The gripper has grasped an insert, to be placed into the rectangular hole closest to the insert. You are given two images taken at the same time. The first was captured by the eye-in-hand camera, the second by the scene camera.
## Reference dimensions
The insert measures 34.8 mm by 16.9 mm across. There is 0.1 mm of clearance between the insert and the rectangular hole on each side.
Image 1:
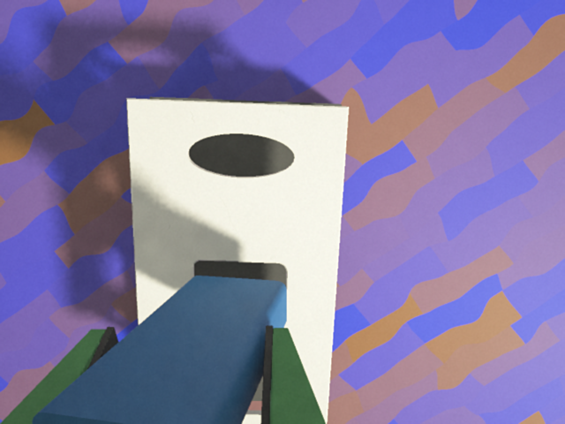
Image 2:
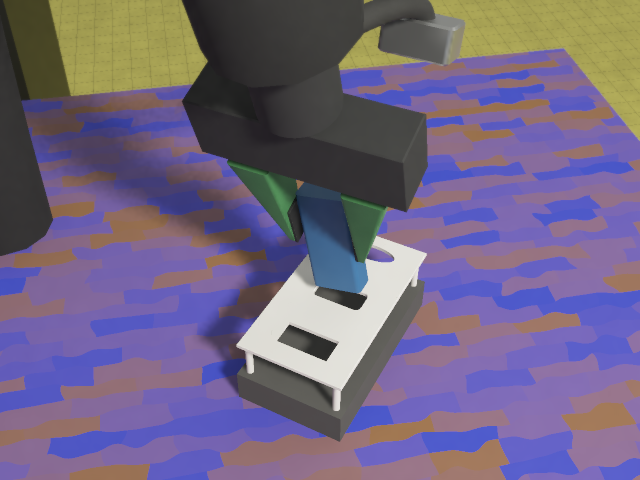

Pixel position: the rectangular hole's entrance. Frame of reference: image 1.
(239, 283)

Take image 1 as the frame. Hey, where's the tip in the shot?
(237, 301)

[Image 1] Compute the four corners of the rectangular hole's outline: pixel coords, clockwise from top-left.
(192, 260), (286, 263), (285, 306), (193, 303)

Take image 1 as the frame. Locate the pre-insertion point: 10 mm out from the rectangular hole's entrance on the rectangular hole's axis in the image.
(236, 294)

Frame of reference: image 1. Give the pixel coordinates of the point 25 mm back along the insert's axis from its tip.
(212, 335)

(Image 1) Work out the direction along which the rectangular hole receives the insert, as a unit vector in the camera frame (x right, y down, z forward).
[0.00, -0.24, 0.97]

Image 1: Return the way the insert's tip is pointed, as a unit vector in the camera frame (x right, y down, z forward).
[0.20, -0.22, 0.96]

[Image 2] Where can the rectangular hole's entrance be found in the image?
(340, 294)

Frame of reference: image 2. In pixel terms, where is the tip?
(341, 281)

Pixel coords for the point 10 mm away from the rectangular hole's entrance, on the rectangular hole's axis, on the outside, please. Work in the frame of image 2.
(340, 283)

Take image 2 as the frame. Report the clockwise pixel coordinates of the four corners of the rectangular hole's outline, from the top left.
(323, 277), (368, 294), (358, 310), (312, 293)

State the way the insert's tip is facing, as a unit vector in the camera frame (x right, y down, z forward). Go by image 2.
[0.16, 0.79, 0.59]

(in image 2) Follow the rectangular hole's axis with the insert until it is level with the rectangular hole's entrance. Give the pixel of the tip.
(341, 295)

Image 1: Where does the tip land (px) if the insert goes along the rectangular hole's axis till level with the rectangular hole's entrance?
(241, 286)

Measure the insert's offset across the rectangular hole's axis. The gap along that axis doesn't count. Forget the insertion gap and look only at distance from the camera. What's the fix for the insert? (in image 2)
Move it away from the camera.

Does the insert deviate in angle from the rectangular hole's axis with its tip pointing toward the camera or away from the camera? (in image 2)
toward

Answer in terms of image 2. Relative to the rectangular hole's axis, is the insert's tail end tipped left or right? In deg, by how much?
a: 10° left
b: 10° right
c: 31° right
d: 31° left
a

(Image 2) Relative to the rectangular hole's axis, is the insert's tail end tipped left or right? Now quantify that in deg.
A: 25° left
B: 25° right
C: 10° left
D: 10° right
C

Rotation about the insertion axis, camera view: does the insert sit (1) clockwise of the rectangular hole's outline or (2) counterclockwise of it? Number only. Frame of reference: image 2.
2

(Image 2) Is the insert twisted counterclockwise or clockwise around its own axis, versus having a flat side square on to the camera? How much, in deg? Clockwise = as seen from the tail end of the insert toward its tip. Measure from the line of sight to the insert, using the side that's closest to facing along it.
31° clockwise

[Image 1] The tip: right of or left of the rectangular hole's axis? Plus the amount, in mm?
1 mm right
